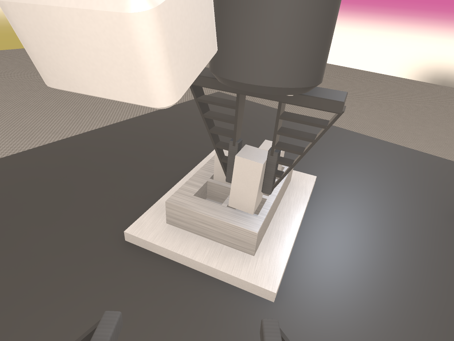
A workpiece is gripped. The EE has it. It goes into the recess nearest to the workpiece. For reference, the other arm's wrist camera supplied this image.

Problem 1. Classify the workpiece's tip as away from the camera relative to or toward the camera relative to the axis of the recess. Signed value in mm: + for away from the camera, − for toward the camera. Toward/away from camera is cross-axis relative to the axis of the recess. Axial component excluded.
-5.3
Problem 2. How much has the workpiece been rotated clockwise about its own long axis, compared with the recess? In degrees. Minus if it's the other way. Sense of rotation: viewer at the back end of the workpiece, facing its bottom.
0
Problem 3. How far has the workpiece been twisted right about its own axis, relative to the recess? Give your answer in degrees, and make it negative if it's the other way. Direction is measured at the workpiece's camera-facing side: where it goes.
0
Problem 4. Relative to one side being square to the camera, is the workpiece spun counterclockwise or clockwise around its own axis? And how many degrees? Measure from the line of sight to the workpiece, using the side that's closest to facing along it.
Clockwise, 15°
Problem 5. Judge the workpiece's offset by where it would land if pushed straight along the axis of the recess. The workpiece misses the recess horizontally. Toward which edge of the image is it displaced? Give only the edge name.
left
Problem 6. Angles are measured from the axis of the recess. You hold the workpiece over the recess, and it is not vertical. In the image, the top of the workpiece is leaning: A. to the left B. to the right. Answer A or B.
B
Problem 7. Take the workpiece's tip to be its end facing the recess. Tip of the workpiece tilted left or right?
Left
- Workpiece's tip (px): (245, 203)
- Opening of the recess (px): (247, 202)
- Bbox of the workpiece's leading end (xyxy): [228, 192, 261, 215]
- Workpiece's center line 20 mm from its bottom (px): (249, 179)
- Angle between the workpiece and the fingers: 3°
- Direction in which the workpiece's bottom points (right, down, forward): [-0.11, 0.84, 0.53]
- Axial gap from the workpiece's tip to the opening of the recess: 3.3 mm
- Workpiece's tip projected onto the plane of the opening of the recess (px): (244, 207)
